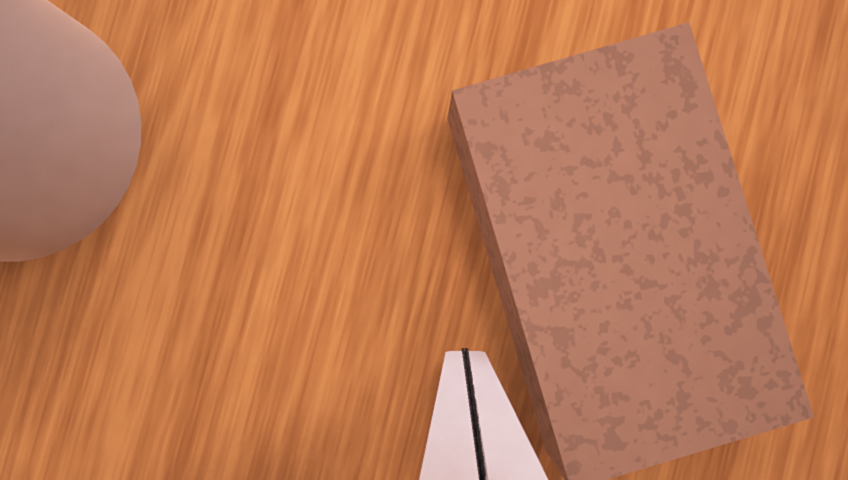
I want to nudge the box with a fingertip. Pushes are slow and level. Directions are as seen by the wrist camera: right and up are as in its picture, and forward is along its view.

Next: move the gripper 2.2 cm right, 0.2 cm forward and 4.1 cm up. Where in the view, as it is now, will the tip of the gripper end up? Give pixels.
[555, 191]

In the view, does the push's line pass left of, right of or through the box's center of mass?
Left of it

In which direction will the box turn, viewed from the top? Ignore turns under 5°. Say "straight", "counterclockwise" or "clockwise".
clockwise

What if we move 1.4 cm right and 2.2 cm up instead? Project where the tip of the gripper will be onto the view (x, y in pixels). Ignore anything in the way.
[524, 269]

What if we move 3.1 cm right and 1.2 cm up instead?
[594, 311]

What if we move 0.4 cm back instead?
[465, 367]
